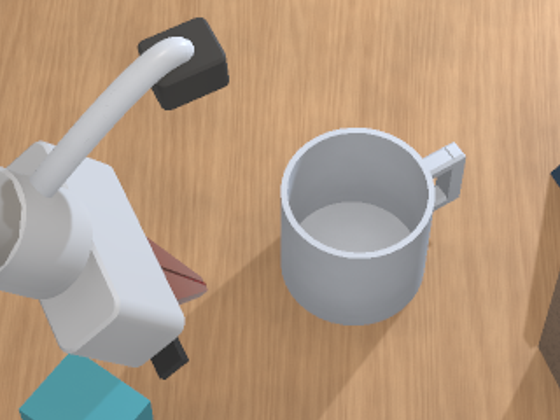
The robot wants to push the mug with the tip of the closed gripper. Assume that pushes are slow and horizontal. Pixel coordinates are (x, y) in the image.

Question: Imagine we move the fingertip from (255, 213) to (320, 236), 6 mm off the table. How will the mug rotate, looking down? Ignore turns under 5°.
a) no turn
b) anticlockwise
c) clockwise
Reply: a
